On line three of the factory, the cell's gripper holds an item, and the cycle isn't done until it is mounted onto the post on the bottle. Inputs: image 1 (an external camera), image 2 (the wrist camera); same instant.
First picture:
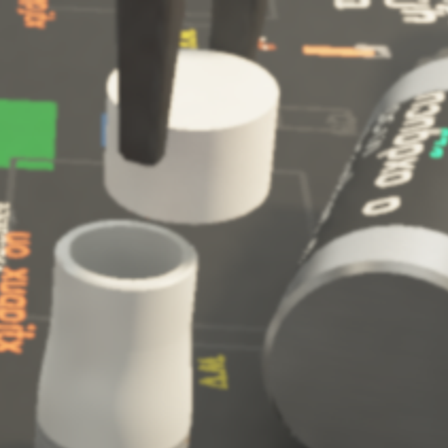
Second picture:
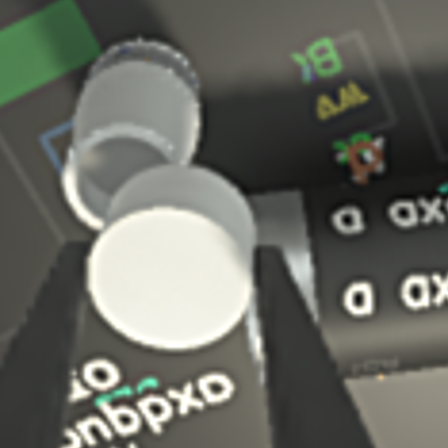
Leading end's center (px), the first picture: [186, 182]
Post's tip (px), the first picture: [126, 252]
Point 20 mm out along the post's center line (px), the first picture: [132, 172]
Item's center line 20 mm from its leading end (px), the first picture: [191, 102]
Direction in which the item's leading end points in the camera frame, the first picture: [0.00, 0.77, 0.63]
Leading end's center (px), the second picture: [179, 232]
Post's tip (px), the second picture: [124, 182]
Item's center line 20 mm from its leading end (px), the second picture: [170, 273]
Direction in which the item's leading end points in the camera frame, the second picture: [0.13, -0.51, 0.85]
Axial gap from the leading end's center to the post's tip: 13.3 mm
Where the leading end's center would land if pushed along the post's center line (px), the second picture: [181, 207]
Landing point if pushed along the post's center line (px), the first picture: [181, 234]
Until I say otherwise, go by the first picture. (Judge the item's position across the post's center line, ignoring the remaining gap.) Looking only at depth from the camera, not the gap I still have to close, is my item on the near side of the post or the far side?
It's on the far side.
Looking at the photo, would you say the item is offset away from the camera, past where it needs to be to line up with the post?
Yes
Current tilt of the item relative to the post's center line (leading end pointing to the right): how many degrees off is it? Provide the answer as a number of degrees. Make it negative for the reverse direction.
+1.5
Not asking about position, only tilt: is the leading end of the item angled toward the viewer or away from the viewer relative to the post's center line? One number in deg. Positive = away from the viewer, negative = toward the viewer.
+3.8
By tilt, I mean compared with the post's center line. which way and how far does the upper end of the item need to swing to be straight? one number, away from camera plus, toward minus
+3.8°
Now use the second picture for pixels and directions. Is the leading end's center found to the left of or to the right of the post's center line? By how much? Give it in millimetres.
Right, 15.5 mm
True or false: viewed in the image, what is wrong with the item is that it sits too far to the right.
True
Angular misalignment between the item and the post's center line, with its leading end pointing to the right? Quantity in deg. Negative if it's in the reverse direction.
+4.1
